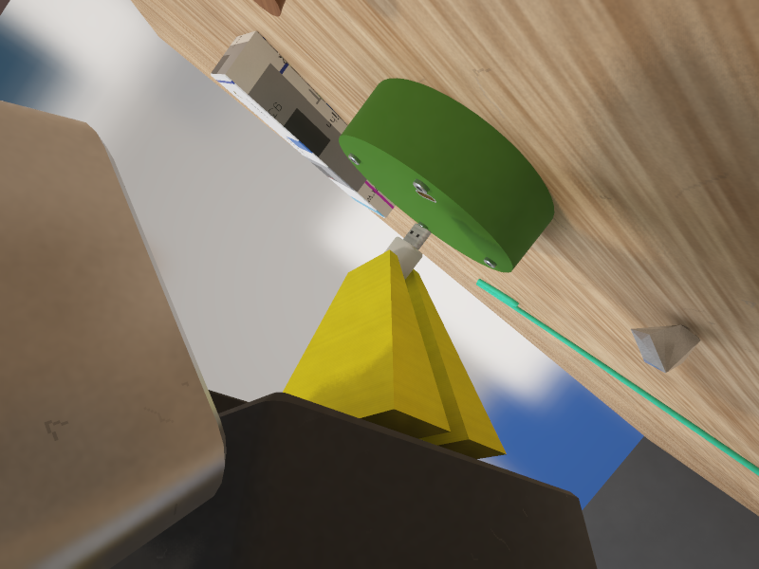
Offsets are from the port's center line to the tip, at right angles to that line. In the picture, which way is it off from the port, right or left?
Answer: right
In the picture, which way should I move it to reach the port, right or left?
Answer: left
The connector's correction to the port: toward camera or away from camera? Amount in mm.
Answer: Away from camera, 6.3 mm.
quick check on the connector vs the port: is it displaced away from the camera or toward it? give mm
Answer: toward the camera, 6.3 mm
